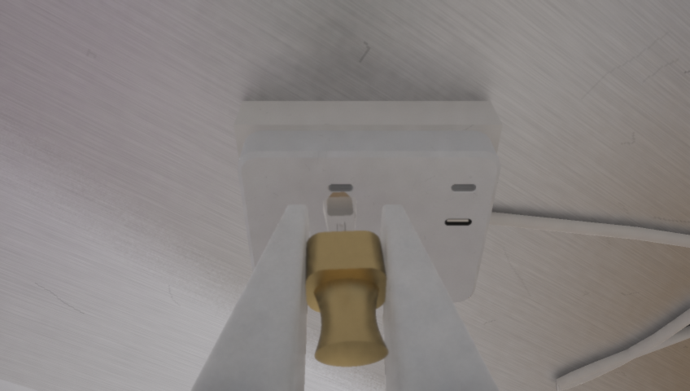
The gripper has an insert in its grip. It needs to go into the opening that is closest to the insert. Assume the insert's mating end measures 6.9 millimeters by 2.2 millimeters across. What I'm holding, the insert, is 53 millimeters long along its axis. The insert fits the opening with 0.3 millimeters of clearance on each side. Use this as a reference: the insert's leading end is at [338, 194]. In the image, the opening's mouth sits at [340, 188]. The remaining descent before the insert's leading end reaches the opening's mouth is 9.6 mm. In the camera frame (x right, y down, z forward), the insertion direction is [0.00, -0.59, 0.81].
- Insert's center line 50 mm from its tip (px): [350, 341]
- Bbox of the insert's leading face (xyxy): [331, 191, 346, 196]
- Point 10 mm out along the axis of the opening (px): [340, 208]
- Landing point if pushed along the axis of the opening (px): [339, 174]
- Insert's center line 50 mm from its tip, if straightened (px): [336, 340]
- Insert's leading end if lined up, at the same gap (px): [340, 207]
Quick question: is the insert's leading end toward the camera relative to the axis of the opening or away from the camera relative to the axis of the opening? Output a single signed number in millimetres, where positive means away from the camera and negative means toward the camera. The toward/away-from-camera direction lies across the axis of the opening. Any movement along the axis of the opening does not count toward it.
-4.8
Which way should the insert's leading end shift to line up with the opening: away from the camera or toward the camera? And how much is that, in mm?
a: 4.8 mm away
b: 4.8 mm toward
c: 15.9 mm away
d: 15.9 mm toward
a
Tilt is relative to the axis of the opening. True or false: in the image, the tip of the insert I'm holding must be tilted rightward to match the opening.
True
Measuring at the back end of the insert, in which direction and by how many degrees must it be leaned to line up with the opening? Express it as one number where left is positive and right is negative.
+3.2°
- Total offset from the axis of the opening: 4.8 mm
